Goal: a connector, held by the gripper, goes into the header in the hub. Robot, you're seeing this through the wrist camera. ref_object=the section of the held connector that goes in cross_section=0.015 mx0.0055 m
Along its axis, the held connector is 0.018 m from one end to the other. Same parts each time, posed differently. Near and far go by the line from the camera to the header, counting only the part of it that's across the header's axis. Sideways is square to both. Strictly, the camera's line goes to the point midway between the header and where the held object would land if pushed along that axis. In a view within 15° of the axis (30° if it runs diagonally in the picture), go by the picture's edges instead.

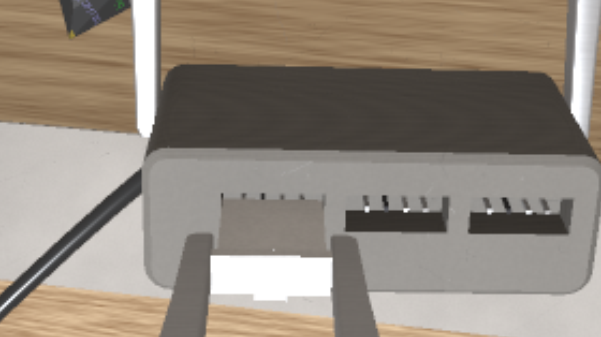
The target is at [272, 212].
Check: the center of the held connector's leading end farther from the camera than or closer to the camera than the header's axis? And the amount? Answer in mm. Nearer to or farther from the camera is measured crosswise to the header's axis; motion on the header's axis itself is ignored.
0.0 mm
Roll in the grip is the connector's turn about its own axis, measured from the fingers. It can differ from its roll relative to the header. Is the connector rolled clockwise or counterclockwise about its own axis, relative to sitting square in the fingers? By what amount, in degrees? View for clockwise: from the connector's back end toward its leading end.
0 degrees
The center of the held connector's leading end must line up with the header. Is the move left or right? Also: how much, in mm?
0.0 mm
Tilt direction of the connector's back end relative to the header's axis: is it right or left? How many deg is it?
0 degrees
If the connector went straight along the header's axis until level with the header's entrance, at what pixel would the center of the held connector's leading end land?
[272, 212]

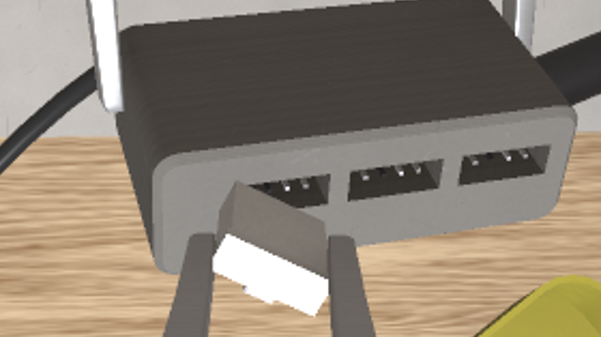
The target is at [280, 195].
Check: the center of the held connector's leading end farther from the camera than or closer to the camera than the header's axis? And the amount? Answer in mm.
1.4 mm closer
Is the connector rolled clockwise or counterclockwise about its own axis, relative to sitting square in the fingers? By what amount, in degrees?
27 degrees clockwise
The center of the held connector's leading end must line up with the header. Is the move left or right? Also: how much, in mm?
2.3 mm right
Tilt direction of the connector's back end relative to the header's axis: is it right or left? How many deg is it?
10 degrees left
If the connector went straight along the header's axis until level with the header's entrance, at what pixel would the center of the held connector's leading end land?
[264, 195]

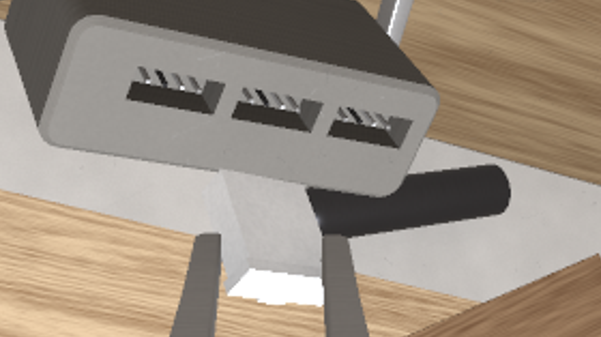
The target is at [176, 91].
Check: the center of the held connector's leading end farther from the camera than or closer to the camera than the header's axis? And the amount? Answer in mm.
3.2 mm farther
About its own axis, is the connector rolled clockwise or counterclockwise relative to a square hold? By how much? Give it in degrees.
33 degrees clockwise
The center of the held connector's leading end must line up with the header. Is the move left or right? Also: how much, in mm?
3.2 mm left
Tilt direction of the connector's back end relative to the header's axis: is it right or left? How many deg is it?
8 degrees left
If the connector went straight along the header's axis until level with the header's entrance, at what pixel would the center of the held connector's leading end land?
[201, 96]

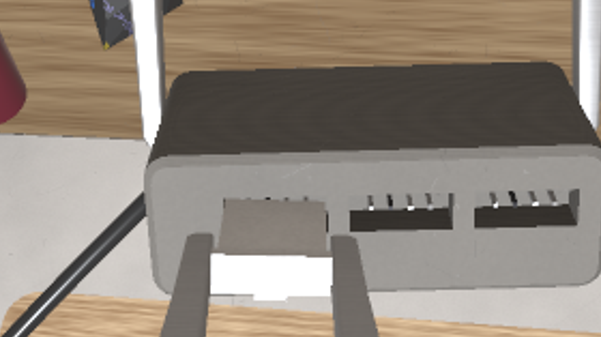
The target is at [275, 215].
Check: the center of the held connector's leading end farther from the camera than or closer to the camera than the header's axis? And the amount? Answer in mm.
0.1 mm closer
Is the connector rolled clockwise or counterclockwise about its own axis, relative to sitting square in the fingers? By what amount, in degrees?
0 degrees
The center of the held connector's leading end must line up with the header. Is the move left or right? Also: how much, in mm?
0.1 mm right
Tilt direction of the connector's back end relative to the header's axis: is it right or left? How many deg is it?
0 degrees
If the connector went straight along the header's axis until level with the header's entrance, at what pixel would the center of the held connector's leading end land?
[275, 215]

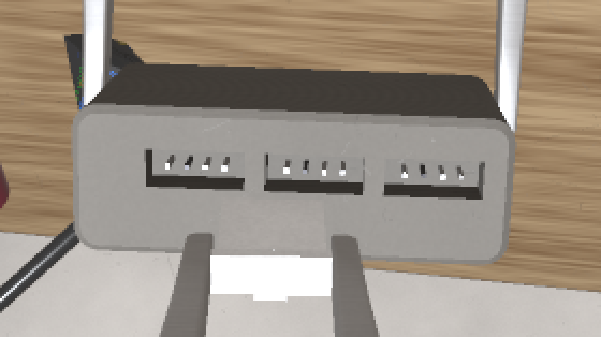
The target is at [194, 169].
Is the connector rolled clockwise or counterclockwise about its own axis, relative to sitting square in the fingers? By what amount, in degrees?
0 degrees
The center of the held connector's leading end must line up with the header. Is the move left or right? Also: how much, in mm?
13.5 mm left
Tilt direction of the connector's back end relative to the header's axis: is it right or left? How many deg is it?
6 degrees right
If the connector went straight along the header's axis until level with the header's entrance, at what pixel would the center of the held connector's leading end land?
[276, 195]

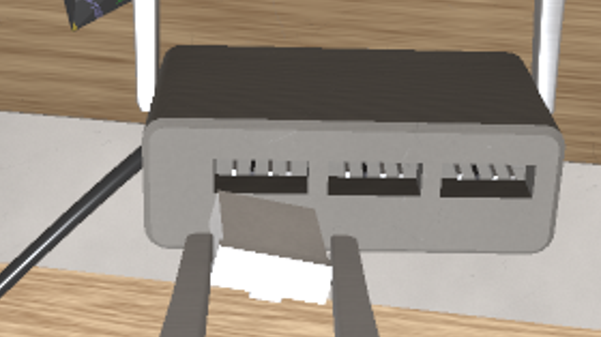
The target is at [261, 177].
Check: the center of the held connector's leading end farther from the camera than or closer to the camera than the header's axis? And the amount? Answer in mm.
2.8 mm closer
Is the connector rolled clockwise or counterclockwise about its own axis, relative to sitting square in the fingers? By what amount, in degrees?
14 degrees clockwise
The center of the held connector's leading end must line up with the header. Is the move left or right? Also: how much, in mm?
0.4 mm left
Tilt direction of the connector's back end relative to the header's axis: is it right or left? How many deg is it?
6 degrees right
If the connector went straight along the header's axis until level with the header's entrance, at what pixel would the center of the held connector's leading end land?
[264, 161]

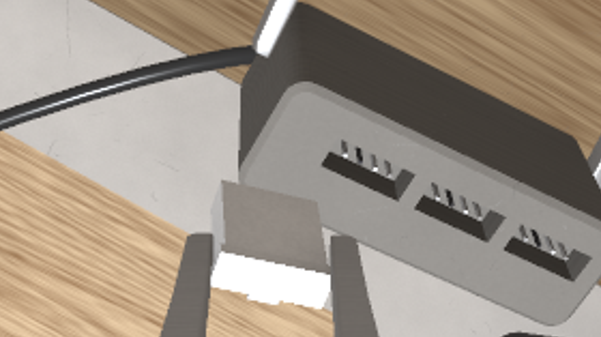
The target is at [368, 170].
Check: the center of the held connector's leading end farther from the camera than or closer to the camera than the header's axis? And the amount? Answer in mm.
11.1 mm closer
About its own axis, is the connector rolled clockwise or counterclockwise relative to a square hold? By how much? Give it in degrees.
17 degrees clockwise
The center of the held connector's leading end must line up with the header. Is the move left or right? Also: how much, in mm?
17.2 mm right
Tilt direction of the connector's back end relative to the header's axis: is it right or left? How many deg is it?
3 degrees right
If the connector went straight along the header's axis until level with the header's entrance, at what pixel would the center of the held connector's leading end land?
[263, 121]

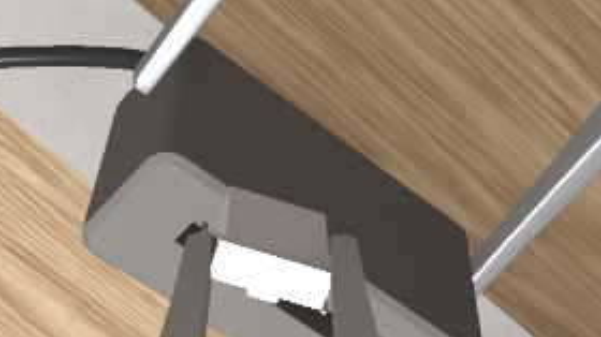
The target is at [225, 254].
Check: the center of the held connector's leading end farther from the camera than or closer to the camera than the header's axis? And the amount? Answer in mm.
10.9 mm closer
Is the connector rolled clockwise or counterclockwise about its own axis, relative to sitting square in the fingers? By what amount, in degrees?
18 degrees clockwise
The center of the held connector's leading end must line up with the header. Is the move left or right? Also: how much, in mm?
6.6 mm left
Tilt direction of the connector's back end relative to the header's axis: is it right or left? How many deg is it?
1 degree right
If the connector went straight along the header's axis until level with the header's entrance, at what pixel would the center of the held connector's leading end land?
[273, 203]
